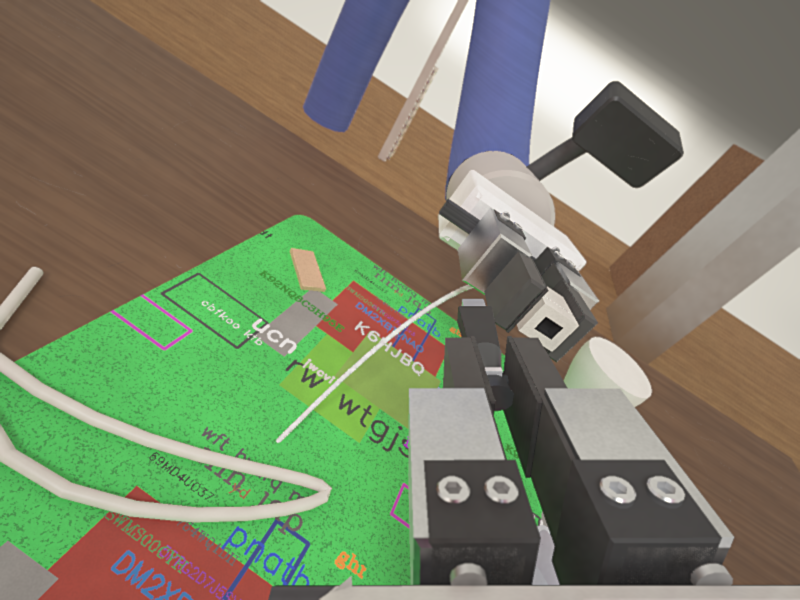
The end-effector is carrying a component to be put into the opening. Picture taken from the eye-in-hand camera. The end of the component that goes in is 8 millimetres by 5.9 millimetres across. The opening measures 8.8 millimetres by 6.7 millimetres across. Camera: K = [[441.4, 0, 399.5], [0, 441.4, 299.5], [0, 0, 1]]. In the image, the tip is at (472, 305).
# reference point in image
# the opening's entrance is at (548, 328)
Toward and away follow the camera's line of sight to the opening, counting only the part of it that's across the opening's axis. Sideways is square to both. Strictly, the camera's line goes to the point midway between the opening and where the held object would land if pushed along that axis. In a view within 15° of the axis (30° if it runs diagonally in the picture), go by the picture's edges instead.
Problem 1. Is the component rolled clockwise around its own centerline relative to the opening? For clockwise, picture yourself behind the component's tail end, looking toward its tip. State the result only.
No
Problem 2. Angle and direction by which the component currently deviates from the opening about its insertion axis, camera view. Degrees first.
33° counterclockwise
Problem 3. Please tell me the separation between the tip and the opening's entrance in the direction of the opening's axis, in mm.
0.4
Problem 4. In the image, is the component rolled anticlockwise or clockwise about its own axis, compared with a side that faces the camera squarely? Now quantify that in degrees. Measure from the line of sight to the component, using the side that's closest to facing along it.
16° clockwise
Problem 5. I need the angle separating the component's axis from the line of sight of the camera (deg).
32
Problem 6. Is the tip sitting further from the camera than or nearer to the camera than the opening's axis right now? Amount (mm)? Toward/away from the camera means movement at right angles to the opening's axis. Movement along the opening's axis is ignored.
19.1 mm nearer
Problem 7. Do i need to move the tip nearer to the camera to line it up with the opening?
No
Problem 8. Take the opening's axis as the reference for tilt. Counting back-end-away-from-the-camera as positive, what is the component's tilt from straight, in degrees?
3 degrees
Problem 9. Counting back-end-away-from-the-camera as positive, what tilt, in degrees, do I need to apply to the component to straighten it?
-3 degrees
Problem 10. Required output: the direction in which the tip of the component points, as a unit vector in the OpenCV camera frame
[0.02, -0.50, 0.87]
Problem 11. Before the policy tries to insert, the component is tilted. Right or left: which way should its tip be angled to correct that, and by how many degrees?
Right, 2 degrees
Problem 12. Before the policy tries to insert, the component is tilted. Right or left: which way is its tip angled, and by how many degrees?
Left, 2 degrees
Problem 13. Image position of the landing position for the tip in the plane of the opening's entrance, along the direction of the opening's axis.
(472, 305)
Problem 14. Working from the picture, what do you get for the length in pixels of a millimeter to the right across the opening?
2.7
